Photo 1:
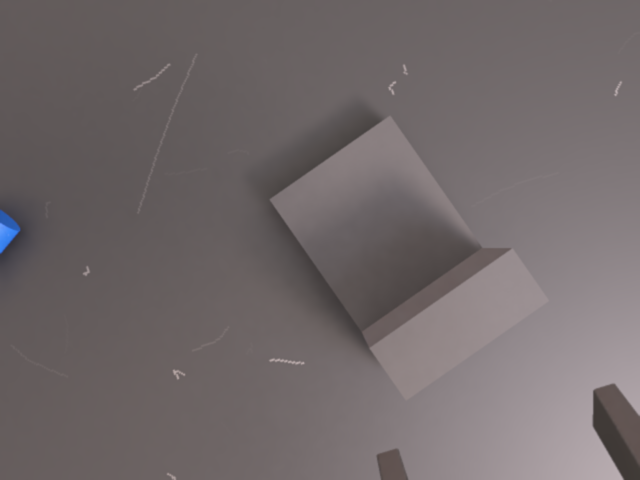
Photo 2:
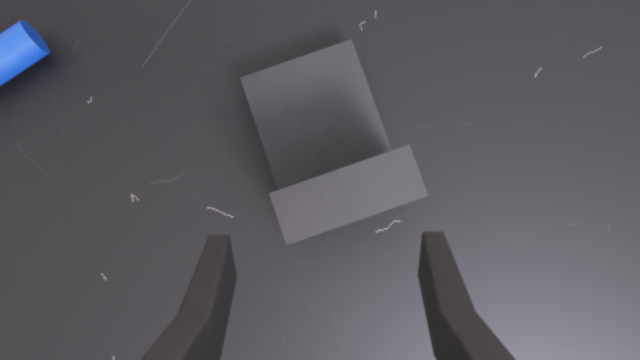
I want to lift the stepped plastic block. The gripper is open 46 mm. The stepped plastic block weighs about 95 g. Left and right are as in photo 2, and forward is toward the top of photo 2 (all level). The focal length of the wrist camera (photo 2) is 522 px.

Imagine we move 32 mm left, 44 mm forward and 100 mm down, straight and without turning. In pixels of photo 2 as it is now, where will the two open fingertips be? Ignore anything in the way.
(208, 147) and (310, 145)

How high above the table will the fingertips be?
15 mm

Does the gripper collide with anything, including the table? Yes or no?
Yes

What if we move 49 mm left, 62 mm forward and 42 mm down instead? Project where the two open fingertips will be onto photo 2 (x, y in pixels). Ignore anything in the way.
(118, 67) and (252, 64)

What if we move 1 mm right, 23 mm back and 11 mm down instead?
(243, 343) and (418, 342)

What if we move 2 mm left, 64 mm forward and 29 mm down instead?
(247, 45) and (394, 42)

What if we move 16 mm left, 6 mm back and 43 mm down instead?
(210, 269) and (350, 267)
